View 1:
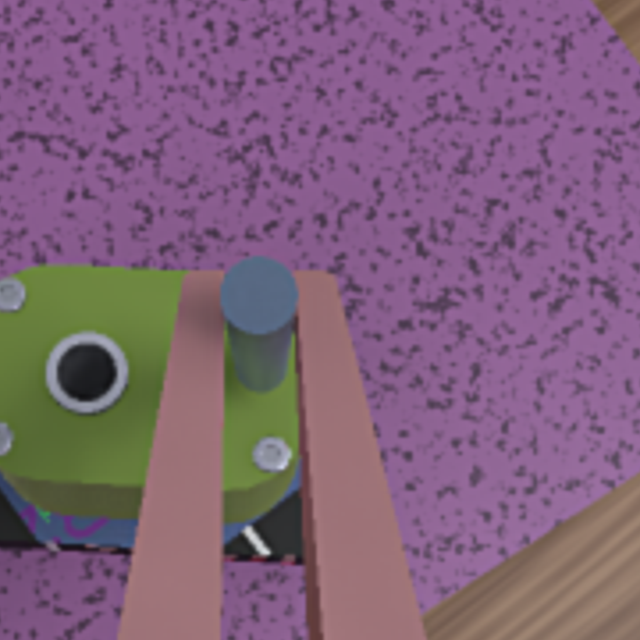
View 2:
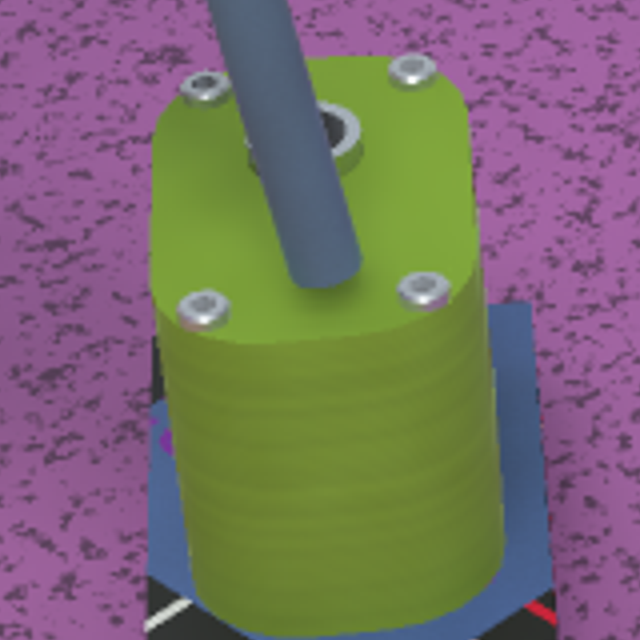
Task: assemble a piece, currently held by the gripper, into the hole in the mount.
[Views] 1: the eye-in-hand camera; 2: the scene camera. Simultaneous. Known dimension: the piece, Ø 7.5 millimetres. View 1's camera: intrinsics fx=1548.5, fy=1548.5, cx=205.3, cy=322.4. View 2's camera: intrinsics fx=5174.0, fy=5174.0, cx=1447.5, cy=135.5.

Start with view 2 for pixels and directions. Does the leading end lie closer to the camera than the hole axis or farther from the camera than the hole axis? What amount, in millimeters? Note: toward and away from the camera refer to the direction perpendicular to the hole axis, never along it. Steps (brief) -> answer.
View 2: leading end at [326, 266], hole at [303, 133]
View 1: leading end at [261, 366], hole at [86, 371]
Let g be the gap along the axis, d the offset away from view 2's camera, and s the offset to the right in view 2
s ≈ 0.7 mm
In view 2 it looks -13.6 mm out along the axis: 0.83 g + 0.56 d = -13.6
In view 1 it looks 23.9 mm across the axis (right is positive): -0.93 d + 0.36 s = 23.9
Solving: g = 0.8 mm, d = -25.4 mm
Final answer: Closer, 25.4 mm
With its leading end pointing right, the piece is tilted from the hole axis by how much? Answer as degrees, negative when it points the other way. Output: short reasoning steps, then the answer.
Leading end at [326, 266]
30 mm back along its center line: [252, 19]
If it were straight, that would be at [296, 16]
The difference has a component of 43.9 px left
At about 10.53 px/mm, that's 43.9 / 10.53 = 4.2 mm
Its tail end leans asin(4.2 / 30) = 8° that way, so its leading end points right
Final answer: 8
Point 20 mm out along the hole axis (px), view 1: [74, 338]
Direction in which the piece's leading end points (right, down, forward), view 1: [0.04, 0.12, 0.99]
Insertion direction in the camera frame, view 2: [-0.03, 0.82, 0.57]
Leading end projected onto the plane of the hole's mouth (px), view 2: [326, 271]
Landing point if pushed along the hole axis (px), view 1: [261, 368]
